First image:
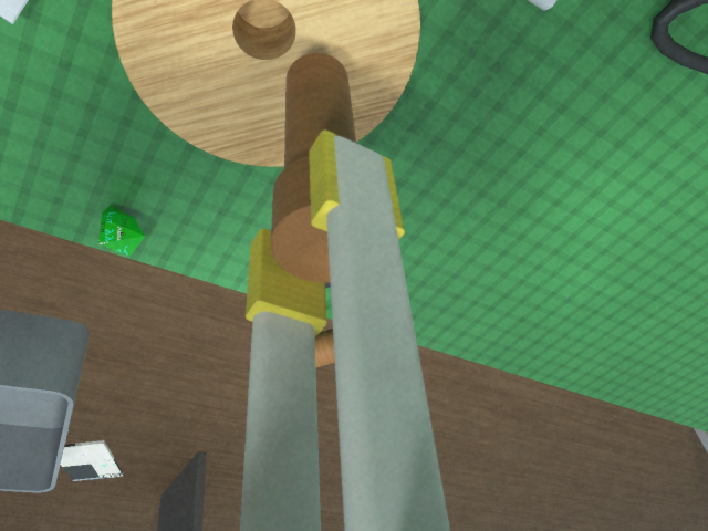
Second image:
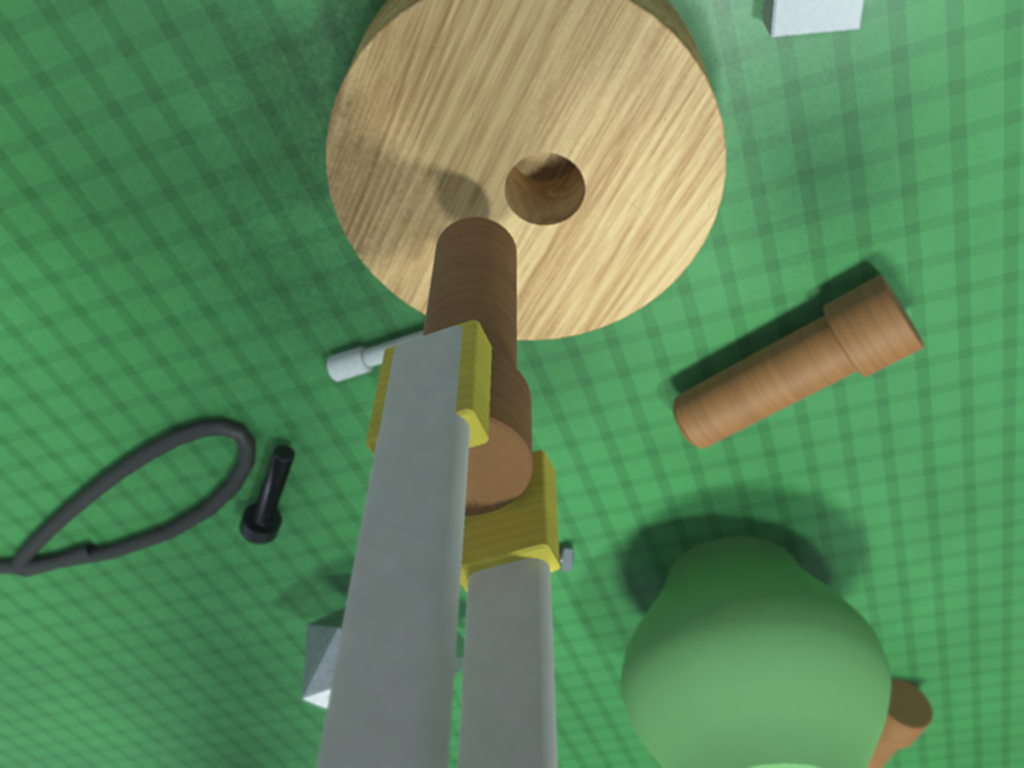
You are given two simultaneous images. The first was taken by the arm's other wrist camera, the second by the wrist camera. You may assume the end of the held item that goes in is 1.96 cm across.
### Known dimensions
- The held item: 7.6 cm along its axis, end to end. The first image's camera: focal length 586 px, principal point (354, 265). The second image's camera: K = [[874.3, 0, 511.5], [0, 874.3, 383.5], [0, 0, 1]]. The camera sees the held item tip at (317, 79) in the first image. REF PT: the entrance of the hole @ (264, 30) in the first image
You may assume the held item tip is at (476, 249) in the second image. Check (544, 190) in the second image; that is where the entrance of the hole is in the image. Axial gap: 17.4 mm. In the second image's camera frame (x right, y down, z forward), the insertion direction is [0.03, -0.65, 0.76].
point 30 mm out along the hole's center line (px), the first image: (266, 76)
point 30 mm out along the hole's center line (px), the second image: (544, 255)
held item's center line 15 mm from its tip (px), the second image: (474, 282)
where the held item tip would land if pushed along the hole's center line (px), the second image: (480, 213)
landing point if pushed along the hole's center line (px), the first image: (313, 53)
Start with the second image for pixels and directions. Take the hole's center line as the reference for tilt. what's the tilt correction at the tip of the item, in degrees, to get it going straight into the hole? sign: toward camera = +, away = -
+2°
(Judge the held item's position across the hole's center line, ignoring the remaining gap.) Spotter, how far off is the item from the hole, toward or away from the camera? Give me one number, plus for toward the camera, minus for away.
-7.7 mm
